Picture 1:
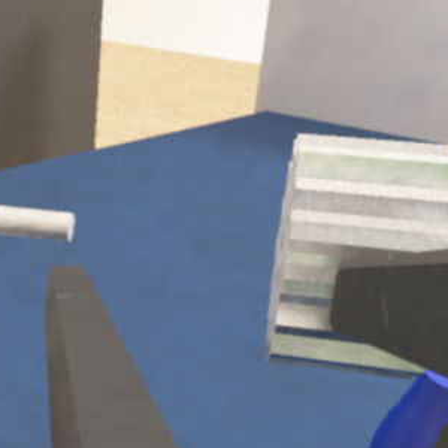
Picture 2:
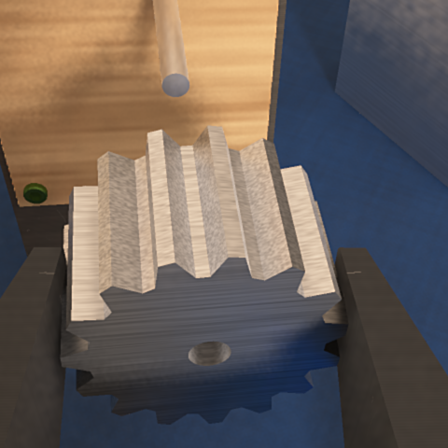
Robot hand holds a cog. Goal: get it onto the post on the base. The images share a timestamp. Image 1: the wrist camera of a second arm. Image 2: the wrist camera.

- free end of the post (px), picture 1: (70, 227)
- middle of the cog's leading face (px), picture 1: (281, 249)
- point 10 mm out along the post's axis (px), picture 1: (126, 233)
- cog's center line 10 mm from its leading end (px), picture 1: (343, 255)
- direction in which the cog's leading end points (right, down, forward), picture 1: [-0.97, -0.13, 0.21]
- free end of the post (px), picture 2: (175, 85)
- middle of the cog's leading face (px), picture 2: (194, 227)
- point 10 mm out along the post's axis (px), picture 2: (180, 119)
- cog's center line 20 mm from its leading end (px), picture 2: (207, 333)
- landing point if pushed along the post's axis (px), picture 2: (176, 85)
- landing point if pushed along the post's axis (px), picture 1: (70, 227)
